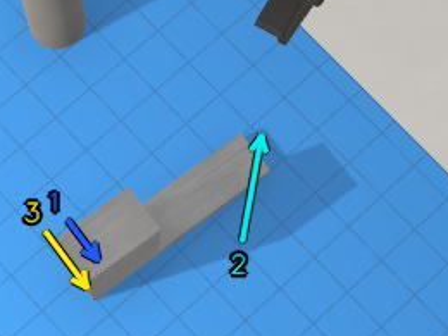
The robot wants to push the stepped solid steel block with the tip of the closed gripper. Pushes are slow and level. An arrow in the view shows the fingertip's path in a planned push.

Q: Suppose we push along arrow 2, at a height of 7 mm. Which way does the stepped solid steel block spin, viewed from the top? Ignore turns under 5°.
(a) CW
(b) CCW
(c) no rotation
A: b
